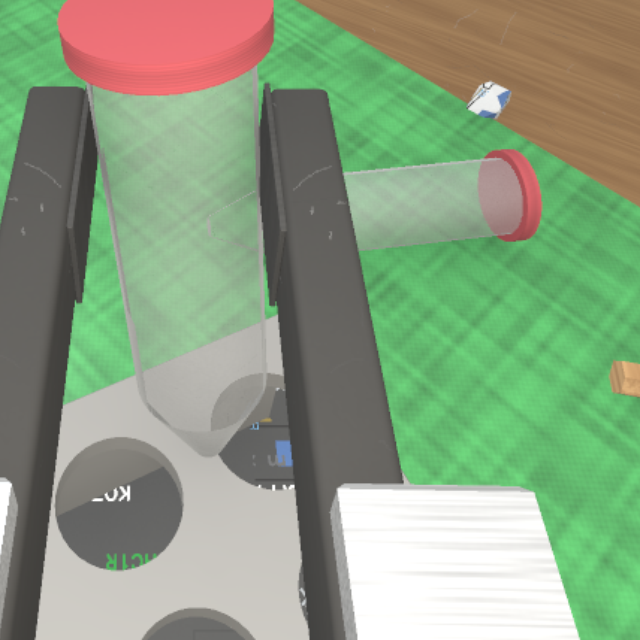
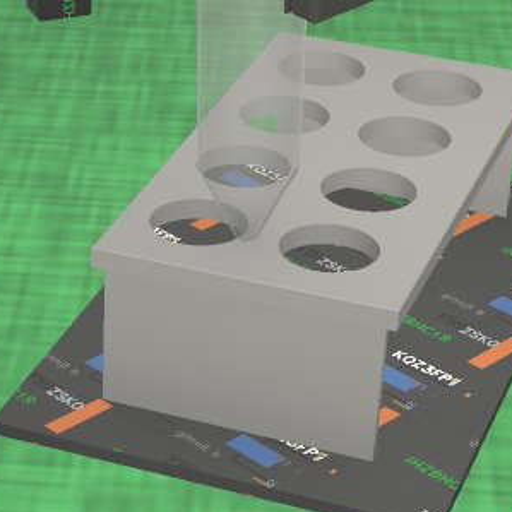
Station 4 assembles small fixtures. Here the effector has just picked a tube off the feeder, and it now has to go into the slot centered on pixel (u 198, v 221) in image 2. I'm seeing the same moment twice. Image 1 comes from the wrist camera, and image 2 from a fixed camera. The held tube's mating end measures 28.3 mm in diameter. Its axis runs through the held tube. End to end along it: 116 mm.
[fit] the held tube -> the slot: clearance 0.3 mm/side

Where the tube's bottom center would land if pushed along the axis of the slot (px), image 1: (208, 445)
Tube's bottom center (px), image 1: (208, 443)
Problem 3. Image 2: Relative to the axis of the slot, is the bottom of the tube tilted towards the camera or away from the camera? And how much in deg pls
Away, 11 deg
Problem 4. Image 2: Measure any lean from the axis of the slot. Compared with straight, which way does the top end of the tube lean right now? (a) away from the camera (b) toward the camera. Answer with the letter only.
b
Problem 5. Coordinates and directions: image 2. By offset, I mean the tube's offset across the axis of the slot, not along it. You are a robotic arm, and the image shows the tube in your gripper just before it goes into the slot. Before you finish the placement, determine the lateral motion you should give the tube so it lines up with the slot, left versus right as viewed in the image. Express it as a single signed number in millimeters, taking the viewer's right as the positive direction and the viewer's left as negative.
-13.9 mm
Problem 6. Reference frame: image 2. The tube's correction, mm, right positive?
-13.9 mm
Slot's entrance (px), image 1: (270, 428)
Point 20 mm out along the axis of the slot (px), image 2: (201, 159)
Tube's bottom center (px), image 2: (246, 233)
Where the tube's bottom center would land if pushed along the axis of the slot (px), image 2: (246, 236)
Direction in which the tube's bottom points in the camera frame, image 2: [0.04, 0.69, 0.72]
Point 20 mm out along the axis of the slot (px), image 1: (281, 387)
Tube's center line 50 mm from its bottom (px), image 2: (250, 89)
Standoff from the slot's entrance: 0.8 mm
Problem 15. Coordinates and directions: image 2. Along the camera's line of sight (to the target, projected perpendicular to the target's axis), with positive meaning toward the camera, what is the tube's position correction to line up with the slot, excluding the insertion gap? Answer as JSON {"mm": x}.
{"mm": -7.4}
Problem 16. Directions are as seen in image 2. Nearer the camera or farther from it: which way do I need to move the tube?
Farther from it.
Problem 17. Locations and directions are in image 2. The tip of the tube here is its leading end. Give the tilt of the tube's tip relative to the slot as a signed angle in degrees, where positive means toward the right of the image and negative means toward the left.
+2°
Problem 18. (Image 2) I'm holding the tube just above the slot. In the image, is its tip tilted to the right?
Yes
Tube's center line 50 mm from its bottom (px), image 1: (193, 296)
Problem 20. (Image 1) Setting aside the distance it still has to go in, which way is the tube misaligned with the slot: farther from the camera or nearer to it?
Nearer
